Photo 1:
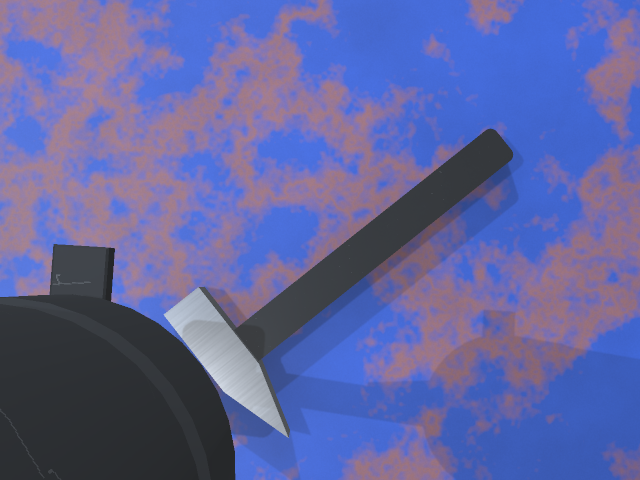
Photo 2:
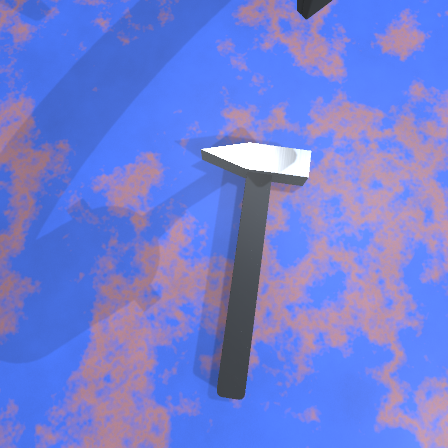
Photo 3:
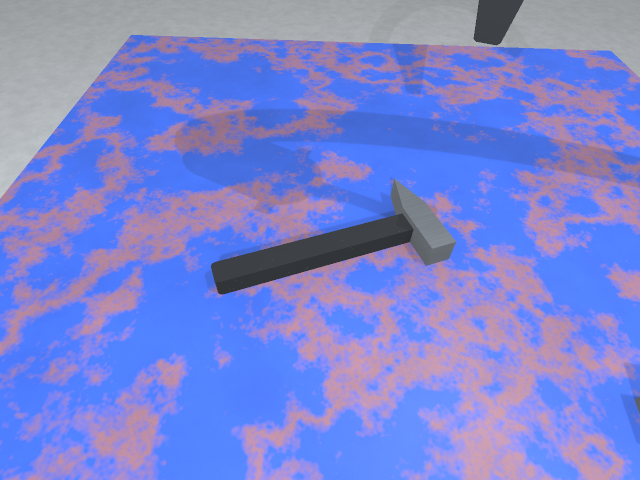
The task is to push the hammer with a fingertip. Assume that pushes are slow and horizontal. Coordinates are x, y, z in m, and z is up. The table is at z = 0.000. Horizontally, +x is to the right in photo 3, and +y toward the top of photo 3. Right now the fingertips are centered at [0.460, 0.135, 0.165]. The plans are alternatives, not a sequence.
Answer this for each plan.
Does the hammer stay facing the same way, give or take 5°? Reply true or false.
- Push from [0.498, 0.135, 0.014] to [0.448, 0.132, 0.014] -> true
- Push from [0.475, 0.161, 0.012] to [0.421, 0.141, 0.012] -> false
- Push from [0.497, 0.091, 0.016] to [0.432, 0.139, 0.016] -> true
